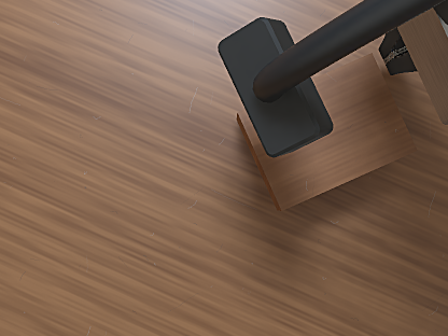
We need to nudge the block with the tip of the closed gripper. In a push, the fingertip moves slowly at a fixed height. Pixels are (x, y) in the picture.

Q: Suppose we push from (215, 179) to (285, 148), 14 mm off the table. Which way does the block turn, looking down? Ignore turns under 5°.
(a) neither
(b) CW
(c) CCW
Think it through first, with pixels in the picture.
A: In the picture, it goes mostly right.
The center of mass is at (322, 134).
The push's line passes through the center of mass.
Pushing right, through the center of mass, slides it with almost no turn.
Answer: a
